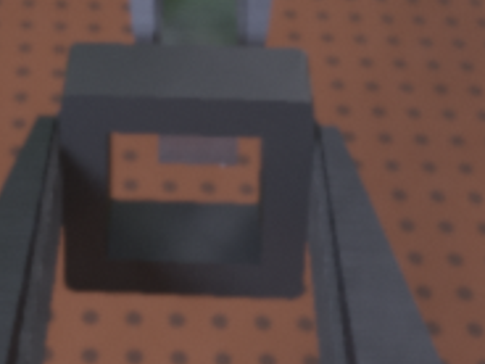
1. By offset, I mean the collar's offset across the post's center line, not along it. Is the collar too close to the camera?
No.
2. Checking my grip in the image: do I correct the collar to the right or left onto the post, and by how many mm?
Right, 1.5 mm
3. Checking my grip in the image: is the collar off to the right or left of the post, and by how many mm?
Left, 1.5 mm
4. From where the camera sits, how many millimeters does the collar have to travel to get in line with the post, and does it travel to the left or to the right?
1.5 mm, to the right
